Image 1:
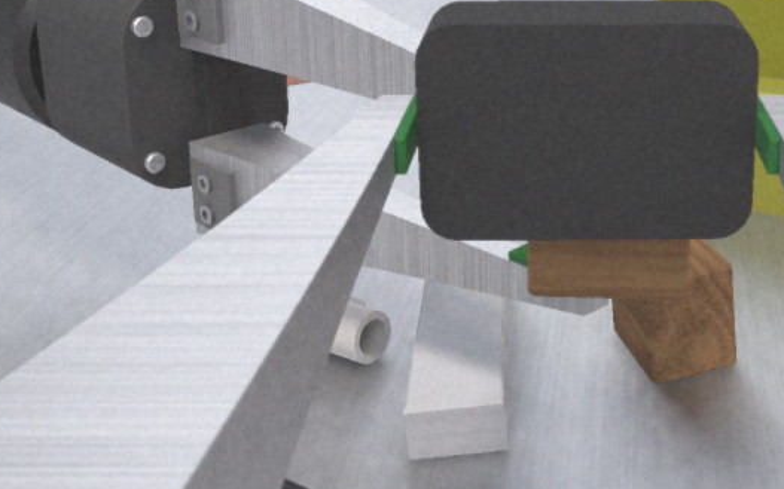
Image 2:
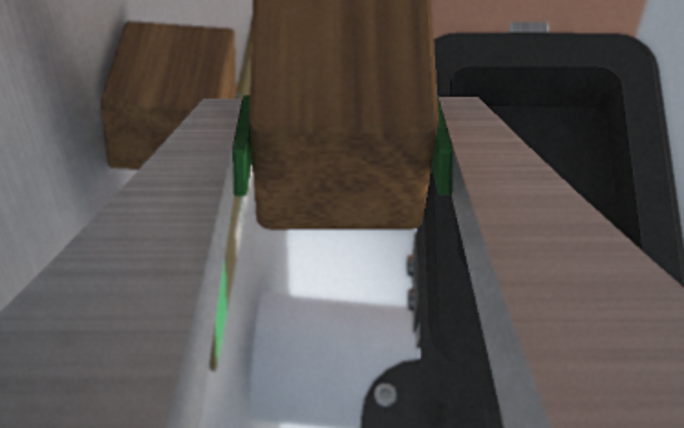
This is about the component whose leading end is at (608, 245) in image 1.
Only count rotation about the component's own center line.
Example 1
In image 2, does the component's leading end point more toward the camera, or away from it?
Away
